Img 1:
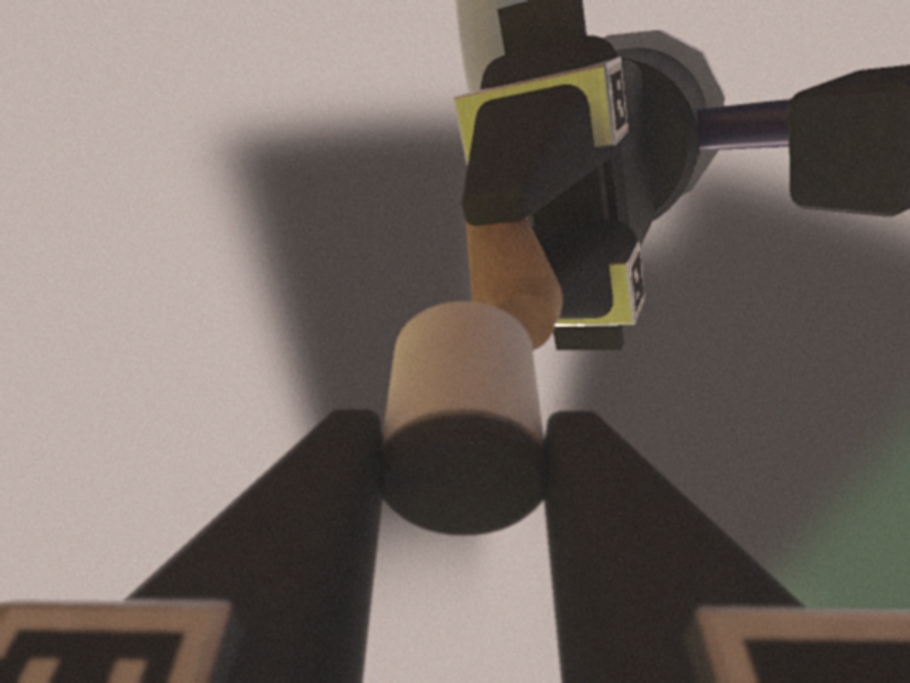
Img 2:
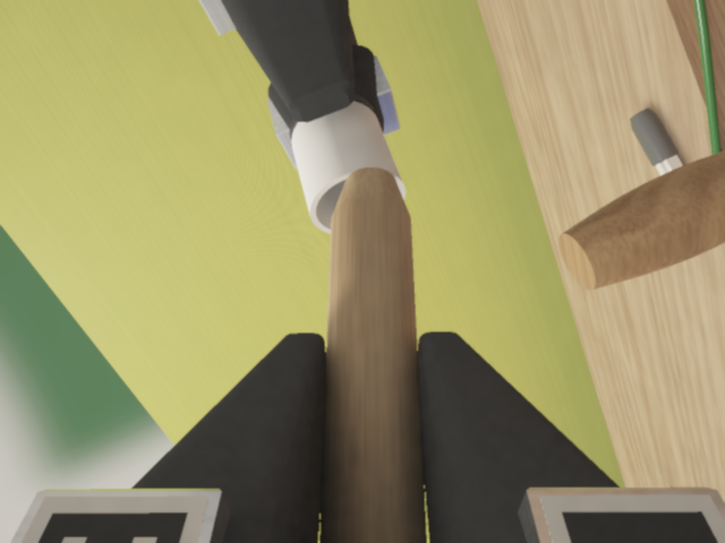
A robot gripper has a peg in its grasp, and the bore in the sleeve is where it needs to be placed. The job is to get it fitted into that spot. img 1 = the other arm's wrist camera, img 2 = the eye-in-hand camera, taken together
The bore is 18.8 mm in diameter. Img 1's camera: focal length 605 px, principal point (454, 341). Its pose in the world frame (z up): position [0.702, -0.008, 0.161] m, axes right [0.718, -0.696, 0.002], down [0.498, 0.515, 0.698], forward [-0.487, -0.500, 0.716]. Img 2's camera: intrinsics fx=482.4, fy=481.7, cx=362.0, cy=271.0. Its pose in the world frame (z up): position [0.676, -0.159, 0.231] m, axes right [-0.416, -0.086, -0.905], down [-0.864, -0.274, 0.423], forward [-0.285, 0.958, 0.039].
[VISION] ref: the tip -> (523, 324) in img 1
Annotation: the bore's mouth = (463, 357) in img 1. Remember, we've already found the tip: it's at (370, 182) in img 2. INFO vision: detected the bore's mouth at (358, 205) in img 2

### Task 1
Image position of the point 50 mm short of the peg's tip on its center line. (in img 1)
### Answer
(500, 239)
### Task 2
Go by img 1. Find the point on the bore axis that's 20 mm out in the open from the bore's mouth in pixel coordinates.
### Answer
(464, 283)
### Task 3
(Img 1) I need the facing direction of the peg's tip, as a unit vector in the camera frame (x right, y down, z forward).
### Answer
[0.00, 0.41, -0.91]
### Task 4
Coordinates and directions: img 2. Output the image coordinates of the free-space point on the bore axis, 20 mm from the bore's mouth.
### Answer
(384, 282)
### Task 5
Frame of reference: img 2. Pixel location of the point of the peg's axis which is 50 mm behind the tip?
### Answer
(372, 453)
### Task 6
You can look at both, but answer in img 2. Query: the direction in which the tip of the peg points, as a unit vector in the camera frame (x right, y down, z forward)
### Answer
[0.00, -0.90, 0.44]
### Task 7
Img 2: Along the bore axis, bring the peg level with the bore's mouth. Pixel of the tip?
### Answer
(367, 172)
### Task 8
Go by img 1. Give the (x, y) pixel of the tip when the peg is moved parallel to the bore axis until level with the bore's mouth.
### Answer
(524, 336)
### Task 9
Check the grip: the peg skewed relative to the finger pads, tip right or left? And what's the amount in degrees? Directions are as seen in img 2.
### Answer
0°
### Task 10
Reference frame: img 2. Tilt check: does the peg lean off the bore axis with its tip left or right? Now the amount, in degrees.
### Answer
right, 16°
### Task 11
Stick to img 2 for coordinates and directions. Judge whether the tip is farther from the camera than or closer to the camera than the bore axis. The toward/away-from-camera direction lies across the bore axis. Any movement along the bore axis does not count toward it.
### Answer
closer
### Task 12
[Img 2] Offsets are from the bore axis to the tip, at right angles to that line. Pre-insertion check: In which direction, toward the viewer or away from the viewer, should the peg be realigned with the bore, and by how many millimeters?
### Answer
Away from the viewer, 9.2 mm
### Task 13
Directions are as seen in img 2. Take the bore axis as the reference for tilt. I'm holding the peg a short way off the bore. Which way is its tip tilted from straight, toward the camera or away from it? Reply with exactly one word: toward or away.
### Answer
toward
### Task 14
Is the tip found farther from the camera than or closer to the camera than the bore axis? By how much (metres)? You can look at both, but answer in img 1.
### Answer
closer, 0.0035 m
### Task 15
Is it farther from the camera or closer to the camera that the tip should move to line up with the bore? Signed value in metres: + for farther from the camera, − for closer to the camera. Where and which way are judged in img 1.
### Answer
0.0035
